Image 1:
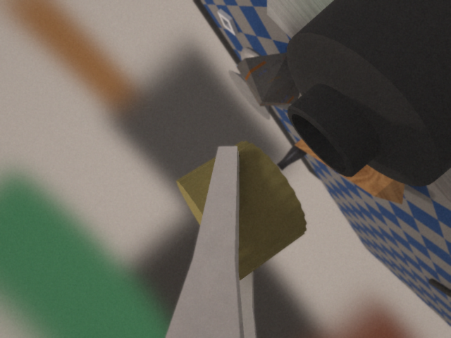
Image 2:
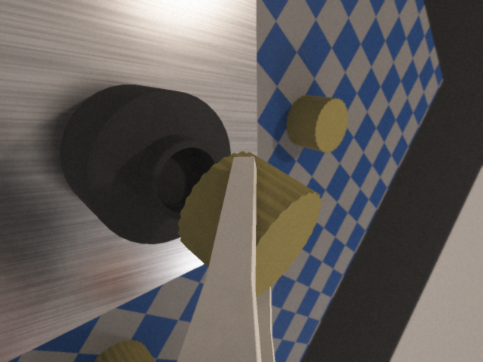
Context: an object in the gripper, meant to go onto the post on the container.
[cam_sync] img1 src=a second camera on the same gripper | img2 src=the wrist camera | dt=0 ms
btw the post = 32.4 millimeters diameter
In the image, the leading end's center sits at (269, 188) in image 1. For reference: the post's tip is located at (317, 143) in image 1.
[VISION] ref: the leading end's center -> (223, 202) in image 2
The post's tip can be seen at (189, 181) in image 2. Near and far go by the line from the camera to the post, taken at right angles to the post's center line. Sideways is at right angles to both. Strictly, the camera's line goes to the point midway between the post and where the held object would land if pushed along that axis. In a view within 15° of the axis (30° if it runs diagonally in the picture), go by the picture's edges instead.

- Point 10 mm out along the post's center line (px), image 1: (295, 162)
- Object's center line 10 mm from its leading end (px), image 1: (245, 203)
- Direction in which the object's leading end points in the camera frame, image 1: [0.83, -0.51, 0.22]
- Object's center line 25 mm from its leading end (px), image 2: (281, 245)
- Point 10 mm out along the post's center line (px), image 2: (203, 188)
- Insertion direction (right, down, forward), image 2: [-0.65, -0.27, 0.71]
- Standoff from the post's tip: 23 mm
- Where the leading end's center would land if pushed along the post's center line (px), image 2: (187, 183)
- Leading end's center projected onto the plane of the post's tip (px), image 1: (319, 144)

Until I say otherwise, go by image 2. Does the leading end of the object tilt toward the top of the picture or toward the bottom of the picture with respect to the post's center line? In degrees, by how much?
Up, 8°

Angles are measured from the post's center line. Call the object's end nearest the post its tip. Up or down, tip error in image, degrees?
Up 8°

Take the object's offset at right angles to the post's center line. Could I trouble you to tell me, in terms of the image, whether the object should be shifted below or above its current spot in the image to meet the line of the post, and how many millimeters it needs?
Above, 1 mm

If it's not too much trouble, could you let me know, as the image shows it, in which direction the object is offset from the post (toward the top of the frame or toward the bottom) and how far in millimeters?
Toward the bottom of the frame, 1 mm

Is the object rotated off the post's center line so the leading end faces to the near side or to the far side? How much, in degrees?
Near side, 16°
